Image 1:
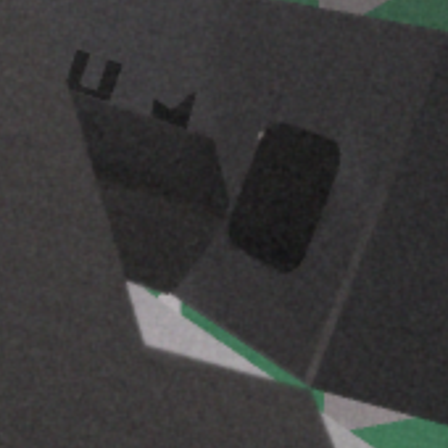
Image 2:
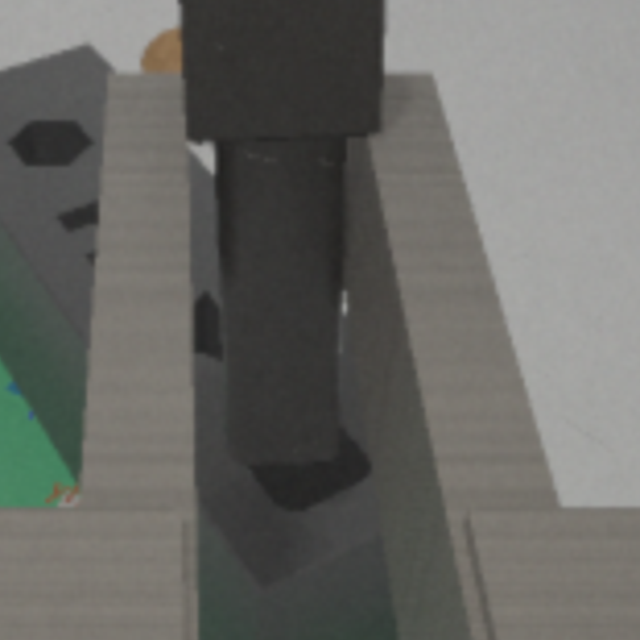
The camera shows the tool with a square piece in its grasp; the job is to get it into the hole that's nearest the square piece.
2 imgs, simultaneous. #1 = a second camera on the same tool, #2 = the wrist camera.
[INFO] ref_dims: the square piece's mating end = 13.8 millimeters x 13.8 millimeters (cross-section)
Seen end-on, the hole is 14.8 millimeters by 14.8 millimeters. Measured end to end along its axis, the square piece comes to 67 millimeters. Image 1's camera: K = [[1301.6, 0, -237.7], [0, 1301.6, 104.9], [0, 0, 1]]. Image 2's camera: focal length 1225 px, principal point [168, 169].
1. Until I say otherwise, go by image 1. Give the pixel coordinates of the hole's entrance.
[279, 194]

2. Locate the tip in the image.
[188, 215]

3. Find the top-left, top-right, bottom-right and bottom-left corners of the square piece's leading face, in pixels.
[211, 128], [232, 212], [164, 304], [149, 217]

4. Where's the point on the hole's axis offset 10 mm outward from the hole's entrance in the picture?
[200, 169]

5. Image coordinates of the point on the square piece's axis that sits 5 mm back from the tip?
[144, 200]

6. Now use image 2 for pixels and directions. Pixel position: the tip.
[280, 423]

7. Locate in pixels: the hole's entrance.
[302, 452]

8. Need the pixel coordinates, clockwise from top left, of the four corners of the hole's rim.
[225, 436], [315, 394], [380, 469], [287, 517]

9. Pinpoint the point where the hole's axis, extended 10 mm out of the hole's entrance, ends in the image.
[307, 402]

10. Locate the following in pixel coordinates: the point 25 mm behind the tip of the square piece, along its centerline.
[278, 260]

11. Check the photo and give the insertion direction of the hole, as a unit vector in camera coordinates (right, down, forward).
[0.00, 0.78, 0.63]

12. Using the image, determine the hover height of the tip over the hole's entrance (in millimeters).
10.2

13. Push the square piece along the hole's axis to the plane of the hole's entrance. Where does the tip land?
[276, 474]

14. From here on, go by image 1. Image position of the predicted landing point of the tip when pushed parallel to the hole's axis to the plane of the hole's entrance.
[269, 240]

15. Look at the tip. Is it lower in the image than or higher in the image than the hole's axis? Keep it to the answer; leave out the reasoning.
lower

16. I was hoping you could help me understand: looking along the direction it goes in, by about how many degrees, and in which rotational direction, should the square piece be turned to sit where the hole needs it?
30° counterclockwise

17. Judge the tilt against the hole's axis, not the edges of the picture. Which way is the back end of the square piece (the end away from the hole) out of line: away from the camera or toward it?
Away from the camera

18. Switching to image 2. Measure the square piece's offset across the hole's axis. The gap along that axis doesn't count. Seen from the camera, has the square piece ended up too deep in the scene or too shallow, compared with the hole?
Too shallow

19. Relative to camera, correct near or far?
Far

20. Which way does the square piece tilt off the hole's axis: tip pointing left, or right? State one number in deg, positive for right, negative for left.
4

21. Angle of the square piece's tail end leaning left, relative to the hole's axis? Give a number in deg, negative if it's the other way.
4
